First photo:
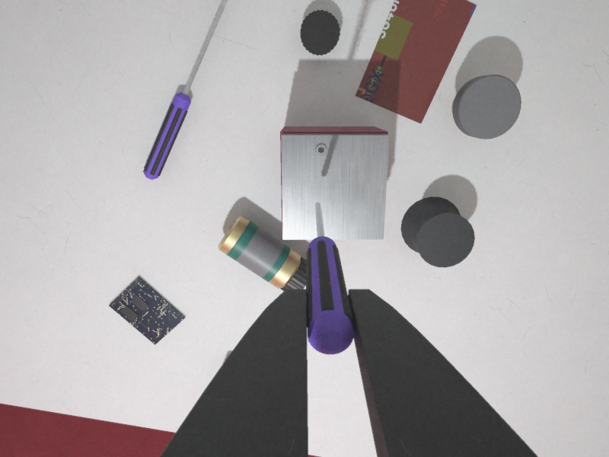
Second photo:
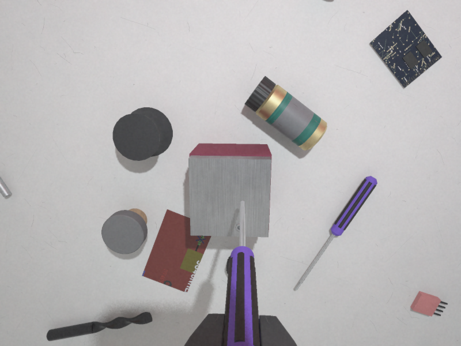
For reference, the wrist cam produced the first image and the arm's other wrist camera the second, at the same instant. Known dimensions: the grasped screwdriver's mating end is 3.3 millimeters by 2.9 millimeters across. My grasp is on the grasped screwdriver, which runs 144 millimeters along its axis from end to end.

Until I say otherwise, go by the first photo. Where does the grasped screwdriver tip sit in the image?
[317, 204]

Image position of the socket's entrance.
[321, 149]

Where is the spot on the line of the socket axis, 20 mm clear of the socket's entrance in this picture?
[322, 154]

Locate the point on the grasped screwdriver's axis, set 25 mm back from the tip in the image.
[319, 215]

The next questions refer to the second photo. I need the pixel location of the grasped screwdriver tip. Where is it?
[242, 202]

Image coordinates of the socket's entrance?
[239, 227]

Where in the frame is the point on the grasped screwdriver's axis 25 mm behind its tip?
[242, 215]

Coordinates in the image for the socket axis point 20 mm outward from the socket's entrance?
[239, 238]

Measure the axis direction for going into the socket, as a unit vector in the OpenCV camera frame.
[0.05, -0.25, 0.97]

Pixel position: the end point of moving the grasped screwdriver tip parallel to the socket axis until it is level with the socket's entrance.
[242, 194]

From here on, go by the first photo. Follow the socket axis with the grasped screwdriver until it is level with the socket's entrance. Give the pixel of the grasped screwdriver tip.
[317, 197]

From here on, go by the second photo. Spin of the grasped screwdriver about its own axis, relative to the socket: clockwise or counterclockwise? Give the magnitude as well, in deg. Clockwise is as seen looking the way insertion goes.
Can't tell exactly from this view: somewhere between 36 degrees clockwise and 7 degrees counterclockwise. A closer look or another angle would help.

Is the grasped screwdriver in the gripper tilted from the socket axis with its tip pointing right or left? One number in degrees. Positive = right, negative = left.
0

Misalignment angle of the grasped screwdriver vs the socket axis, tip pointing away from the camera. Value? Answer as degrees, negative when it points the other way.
0

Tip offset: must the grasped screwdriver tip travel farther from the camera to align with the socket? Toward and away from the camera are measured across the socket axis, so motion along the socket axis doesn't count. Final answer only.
Yes

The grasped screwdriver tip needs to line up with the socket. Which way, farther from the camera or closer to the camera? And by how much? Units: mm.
29 mm farther
